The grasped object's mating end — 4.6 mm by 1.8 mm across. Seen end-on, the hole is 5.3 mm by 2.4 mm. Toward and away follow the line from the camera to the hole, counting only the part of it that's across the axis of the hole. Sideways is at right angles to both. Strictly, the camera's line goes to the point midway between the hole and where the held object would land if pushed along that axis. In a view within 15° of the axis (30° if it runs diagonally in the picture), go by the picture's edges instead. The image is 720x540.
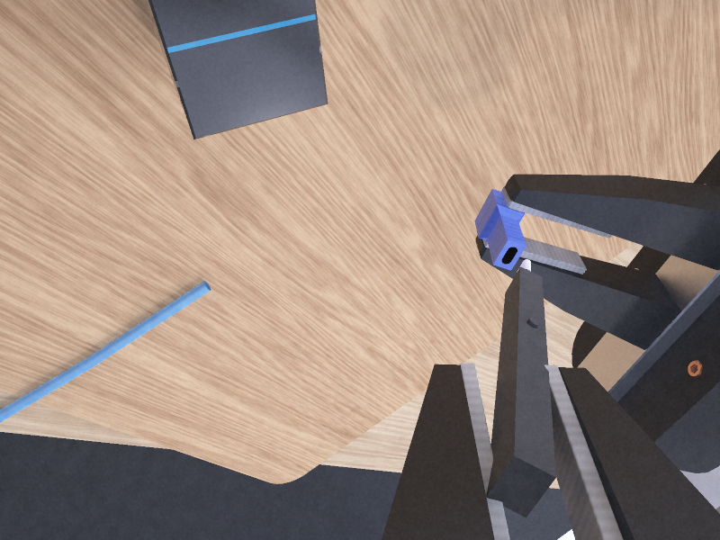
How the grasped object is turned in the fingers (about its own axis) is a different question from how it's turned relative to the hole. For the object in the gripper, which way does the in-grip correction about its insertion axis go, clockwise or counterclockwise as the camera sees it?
counterclockwise
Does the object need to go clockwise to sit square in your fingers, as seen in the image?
No
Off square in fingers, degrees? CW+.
+21.3°
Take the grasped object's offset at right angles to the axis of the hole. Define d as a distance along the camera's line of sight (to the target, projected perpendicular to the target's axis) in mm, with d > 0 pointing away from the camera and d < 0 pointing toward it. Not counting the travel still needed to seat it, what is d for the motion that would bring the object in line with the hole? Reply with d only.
2.4
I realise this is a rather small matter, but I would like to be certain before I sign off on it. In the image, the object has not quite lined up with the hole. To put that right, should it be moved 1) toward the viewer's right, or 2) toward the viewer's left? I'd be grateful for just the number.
2
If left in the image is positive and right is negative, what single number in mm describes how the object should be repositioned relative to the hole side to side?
+2.3 mm
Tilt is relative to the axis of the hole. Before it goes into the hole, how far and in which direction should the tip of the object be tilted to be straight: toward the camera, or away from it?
19.4° toward the camera
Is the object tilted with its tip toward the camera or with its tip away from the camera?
It's tilted 19.4° with its tip away from the camera.
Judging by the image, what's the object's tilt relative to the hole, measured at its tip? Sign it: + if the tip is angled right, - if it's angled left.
6.0°
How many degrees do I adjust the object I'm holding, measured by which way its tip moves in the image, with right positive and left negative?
-6.0°
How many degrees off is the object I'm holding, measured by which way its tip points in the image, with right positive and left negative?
6.0°
